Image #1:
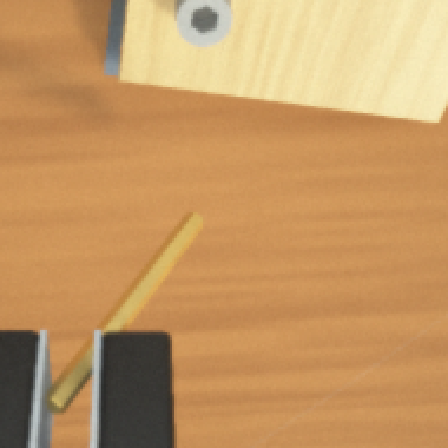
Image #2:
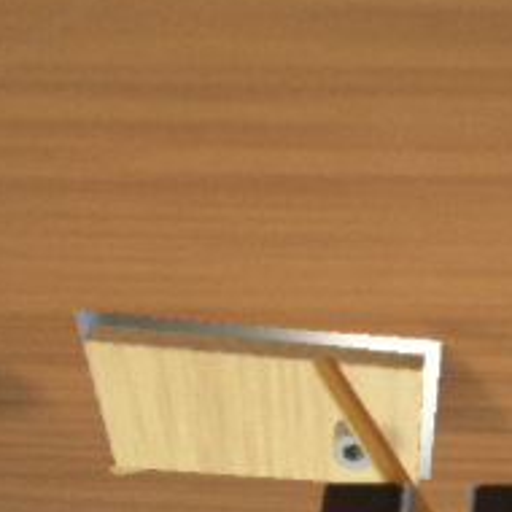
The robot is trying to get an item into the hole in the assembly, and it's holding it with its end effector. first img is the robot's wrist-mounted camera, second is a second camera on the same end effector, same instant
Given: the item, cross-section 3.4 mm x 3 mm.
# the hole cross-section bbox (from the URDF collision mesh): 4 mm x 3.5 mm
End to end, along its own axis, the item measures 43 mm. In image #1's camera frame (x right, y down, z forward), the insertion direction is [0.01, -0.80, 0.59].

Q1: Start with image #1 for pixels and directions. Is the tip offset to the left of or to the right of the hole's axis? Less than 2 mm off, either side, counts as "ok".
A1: Left
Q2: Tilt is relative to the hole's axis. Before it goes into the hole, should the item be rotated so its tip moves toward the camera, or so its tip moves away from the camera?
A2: It should be rotated so its tip moves toward the camera.
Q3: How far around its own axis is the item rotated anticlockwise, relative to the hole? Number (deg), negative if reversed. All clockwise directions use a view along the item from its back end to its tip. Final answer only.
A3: 6
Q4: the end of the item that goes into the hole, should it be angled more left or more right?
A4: left
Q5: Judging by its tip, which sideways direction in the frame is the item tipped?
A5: Right
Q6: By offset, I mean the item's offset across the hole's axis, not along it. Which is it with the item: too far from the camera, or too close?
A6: Too far from the camera, 26.4 mm.
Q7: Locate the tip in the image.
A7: (194, 219)
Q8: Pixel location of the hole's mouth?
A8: (204, 20)
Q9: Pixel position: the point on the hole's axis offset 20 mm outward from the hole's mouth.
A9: (208, 106)
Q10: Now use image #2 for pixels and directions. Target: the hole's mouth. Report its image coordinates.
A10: (354, 453)
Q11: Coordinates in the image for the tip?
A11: (323, 363)
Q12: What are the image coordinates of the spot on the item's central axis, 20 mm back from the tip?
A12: (381, 456)
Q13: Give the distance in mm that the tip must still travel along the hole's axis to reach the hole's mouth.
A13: 10.7 mm
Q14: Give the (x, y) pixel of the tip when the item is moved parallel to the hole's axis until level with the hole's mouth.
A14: (331, 318)
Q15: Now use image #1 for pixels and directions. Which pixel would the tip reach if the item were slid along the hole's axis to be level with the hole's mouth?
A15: (193, 175)
